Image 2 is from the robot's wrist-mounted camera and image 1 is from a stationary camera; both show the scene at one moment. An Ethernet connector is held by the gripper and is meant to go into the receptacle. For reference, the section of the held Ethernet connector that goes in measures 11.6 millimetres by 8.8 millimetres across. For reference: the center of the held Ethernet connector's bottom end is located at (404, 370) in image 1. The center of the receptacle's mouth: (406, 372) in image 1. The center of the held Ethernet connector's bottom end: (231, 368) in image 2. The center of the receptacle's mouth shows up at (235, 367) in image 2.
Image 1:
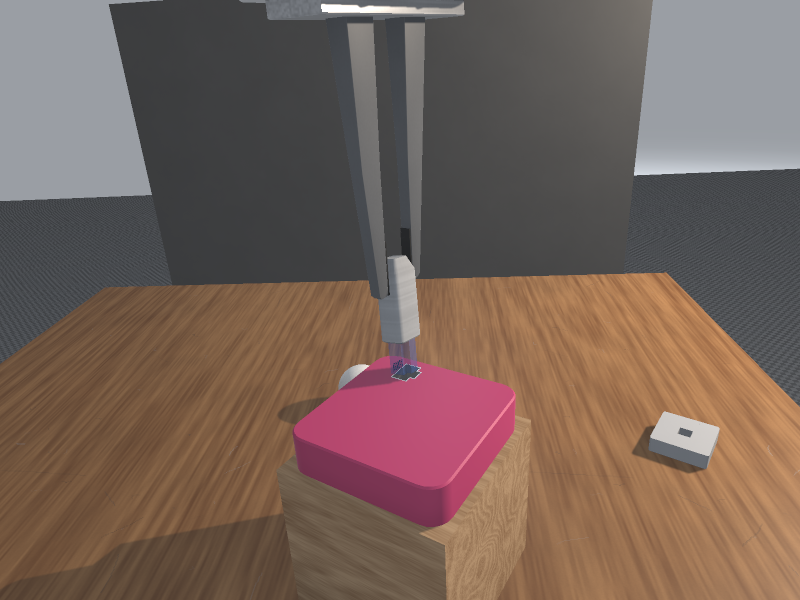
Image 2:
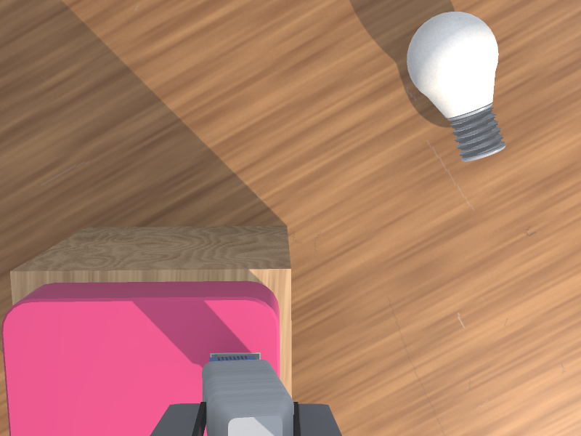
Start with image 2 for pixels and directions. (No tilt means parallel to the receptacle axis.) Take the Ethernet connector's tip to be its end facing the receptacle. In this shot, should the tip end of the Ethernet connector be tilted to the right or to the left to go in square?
It should be tilted to the right.

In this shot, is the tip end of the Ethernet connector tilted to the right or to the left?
It's tilted to the left.

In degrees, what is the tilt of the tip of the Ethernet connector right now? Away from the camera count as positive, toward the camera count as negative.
+10°

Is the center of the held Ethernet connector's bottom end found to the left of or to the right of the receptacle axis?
left

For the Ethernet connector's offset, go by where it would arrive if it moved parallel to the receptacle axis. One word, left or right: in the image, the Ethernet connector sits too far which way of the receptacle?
left

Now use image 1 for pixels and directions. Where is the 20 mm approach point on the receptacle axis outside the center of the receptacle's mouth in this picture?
(403, 332)

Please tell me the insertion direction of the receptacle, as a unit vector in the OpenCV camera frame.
[0.06, 0.92, 0.40]

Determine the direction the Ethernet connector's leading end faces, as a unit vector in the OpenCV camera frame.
[0.09, 0.98, 0.20]

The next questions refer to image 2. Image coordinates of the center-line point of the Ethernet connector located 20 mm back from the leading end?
(239, 389)

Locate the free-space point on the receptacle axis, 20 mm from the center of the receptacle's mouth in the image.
(230, 400)

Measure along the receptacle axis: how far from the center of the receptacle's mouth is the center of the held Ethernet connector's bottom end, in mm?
1.4 mm

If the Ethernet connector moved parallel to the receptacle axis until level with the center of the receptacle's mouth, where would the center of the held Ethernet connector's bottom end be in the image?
(232, 366)

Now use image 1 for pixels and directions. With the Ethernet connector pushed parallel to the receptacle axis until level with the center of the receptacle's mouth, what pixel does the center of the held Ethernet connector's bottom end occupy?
(404, 373)

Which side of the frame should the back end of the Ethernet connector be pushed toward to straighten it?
Right

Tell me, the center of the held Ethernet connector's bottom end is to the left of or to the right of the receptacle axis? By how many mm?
0.7 mm left

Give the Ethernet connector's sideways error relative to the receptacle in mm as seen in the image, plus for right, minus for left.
-0.7 mm
